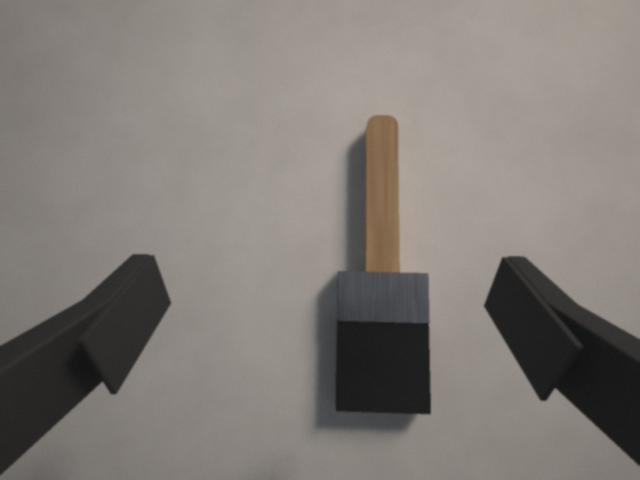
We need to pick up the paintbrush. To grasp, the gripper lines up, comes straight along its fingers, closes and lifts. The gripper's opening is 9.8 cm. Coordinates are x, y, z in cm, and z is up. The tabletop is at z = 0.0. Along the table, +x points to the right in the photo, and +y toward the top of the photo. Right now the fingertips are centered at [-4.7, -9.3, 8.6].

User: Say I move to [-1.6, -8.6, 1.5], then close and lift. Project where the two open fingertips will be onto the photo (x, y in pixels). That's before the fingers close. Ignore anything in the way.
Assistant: [291, 267] and [478, 269]

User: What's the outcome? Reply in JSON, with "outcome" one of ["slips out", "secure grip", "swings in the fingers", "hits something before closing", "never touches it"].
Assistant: {"outcome": "secure grip"}
